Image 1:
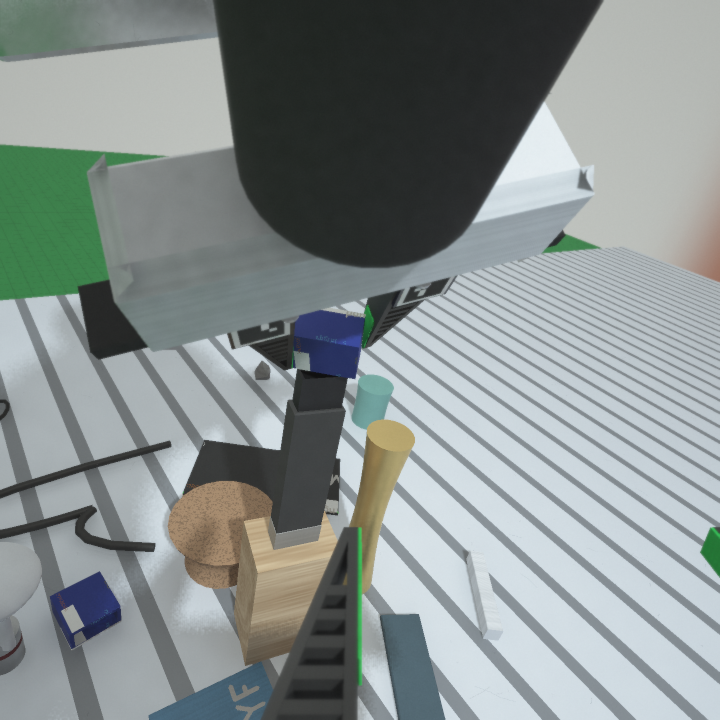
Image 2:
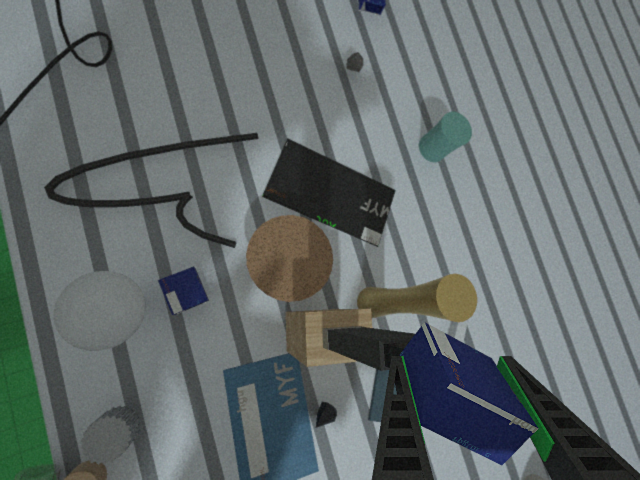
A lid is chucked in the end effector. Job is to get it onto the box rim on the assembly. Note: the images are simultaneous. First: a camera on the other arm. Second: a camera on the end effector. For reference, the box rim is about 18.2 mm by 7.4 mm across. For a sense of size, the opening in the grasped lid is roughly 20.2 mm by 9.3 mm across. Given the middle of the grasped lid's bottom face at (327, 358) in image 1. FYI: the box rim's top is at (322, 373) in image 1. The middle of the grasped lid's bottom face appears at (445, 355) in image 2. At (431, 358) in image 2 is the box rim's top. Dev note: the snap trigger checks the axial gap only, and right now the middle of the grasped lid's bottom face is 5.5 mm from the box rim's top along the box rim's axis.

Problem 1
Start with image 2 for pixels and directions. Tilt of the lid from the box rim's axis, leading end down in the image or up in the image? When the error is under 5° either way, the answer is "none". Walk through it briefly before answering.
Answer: Leading end at (445, 355)
20 mm back along its center line: (468, 407)
If it were straight, that would be at (495, 366)
The difference has a component of 46.7 px down in the image
At about 4.37 px/mm, that's 46.7 / 4.37 = 10.7 mm
Its back end leans asin(10.7 / 20) = 32° that way, so its leading end points up in the image
Final answer: up
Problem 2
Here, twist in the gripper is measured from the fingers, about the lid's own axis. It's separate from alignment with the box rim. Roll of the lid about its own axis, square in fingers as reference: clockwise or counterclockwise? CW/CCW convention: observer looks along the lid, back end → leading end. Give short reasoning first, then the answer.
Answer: Across its leading end, its midline runs from (432, 371) to (458, 339)
Square in the fingers, that would run from (443, 374) to (447, 336)
So it's rolled about 30° clockwise
Final answer: clockwise
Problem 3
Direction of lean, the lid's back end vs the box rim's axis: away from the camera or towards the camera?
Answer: towards
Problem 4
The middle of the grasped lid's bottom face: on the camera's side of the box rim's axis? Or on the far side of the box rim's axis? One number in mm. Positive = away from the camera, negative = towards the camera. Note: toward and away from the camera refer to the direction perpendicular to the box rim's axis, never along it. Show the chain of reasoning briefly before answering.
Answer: Image 2: leading end at (445, 355), box rim at (431, 358)
Image 1: leading end at (327, 358), box rim at (322, 373)
Let g be the gap along the axis, d the offset away from image 2's camera, and s the offset downward in image 2
s ≈ -1.7 mm
In image 2 it looks 3.8 mm out along the axis: 0.55 g + 0.84 d + 0.01 s = 3.8
In image 1 it looks 5.7 mm out along the axis: 0.85 g + 0.08 d - 0.52 s = 5.7
Solving: g = 5.6 mm, d = 0.9 mm
Final answer: 0.9
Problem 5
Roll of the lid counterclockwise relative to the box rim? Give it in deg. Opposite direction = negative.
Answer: -29
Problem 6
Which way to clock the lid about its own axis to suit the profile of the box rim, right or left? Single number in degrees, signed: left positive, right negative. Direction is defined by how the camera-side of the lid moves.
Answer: 29
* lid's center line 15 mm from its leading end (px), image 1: (327, 339)
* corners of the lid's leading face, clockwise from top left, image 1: (300, 338), (361, 349), (355, 379), (292, 368)
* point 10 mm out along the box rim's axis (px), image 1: (326, 350)
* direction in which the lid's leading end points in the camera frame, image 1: [-0.06, 0.45, 0.89]
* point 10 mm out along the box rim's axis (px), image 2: (451, 363)
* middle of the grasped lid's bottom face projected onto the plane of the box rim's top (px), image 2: (434, 353)
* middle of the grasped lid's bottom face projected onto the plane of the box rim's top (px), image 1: (325, 370)
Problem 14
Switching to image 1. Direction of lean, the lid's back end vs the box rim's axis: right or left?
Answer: left
